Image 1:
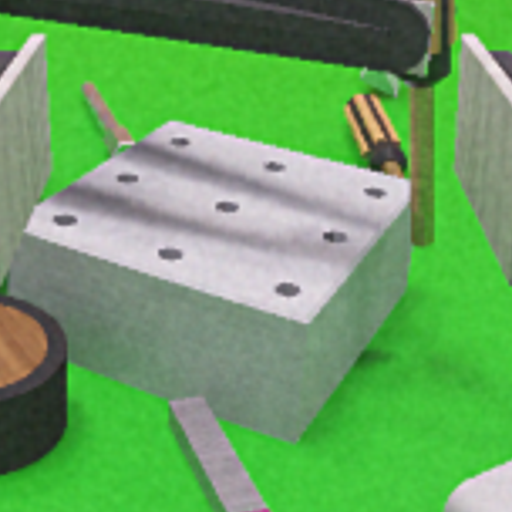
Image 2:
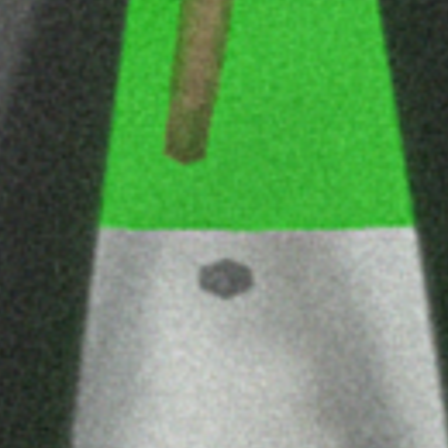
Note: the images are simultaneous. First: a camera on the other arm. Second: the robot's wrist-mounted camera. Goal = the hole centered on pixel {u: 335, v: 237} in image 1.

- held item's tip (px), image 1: (422, 242)
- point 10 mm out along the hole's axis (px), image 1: (339, 200)
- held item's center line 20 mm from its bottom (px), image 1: (422, 170)
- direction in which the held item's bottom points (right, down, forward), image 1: [0.08, 0.92, 0.39]
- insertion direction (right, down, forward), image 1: [-0.07, 0.95, 0.32]
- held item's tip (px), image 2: (184, 151)
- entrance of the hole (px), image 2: (225, 278)
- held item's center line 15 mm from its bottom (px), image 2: (198, 59)
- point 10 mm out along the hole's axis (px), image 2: (225, 211)
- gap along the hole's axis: 1.9 mm
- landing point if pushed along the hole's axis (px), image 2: (184, 162)
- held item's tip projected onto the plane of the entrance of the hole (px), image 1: (420, 248)

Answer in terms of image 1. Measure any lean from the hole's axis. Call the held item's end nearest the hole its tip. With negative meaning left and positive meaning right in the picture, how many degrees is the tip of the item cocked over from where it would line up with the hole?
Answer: 7°

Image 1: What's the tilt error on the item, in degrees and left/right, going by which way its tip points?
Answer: 7° right

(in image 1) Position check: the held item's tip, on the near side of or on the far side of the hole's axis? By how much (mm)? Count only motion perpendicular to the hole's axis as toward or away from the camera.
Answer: 0.6 mm to the near side

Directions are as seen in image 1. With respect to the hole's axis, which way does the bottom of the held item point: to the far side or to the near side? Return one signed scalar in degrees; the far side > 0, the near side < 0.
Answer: 6

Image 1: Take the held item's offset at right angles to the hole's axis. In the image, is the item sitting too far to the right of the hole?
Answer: Yes

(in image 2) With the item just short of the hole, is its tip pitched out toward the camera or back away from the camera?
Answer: Back away from the camera

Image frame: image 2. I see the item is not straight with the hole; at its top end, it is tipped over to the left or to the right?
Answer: It is tipped to the right.

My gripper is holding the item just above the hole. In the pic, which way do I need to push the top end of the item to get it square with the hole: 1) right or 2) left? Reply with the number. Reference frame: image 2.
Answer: 2
